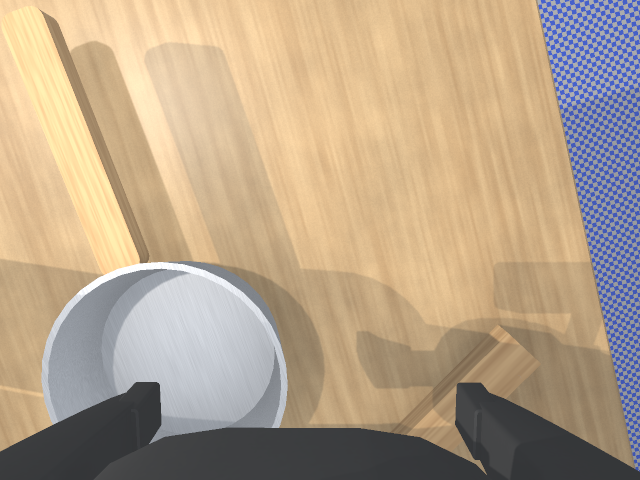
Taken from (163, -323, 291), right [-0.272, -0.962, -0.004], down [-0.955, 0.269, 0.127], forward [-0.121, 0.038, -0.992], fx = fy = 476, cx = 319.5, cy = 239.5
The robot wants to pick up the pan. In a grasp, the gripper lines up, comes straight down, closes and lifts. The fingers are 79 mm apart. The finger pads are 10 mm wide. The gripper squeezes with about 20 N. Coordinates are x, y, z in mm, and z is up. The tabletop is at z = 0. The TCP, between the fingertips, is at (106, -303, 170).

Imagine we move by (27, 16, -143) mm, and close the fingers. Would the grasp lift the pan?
No
